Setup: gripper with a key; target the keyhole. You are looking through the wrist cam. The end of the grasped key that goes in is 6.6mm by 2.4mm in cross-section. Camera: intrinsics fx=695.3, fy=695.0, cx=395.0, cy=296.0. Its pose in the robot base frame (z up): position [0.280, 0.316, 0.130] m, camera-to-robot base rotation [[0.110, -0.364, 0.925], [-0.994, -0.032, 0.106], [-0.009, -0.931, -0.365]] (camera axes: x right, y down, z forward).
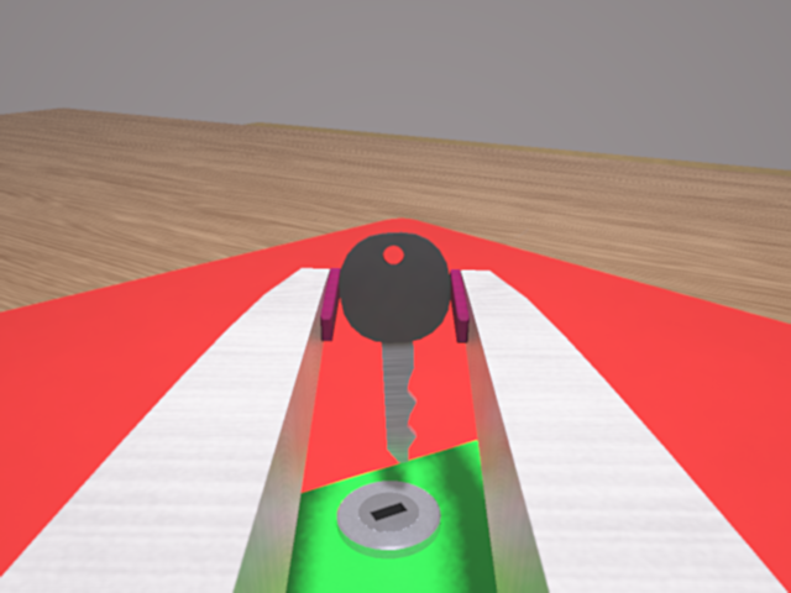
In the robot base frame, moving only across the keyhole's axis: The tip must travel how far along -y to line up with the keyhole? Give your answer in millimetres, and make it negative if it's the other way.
-2
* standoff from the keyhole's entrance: 9 mm
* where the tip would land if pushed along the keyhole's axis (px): (403, 493)
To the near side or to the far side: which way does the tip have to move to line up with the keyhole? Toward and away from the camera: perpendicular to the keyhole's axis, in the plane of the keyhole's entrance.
near side
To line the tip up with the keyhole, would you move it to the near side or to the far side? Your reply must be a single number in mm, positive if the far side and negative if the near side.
-6
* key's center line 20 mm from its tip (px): (399, 368)
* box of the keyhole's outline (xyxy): [369, 502, 408, 521]
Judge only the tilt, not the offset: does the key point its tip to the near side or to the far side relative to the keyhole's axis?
near side
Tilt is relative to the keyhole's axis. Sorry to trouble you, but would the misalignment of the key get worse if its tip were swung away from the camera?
No
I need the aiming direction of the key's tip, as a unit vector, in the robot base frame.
[-0.19, -0.06, -0.98]
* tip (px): (403, 460)
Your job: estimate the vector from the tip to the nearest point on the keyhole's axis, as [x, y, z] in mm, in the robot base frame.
[-6.3, 2.5, 0.0]
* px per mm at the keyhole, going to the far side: 3.1
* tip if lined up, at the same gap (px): (388, 477)
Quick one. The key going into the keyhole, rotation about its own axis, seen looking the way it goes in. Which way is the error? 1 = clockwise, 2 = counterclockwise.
1
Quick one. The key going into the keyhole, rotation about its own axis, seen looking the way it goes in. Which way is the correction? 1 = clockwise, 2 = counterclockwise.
2
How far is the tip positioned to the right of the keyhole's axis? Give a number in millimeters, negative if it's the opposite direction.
3
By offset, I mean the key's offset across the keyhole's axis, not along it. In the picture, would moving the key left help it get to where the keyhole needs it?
Yes
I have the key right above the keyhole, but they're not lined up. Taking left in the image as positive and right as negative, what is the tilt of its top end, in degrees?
2.2°
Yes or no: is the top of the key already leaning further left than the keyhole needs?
yes
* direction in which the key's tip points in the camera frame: [0.05, 0.98, 0.18]
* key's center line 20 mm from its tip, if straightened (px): (403, 375)
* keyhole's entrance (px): (388, 511)
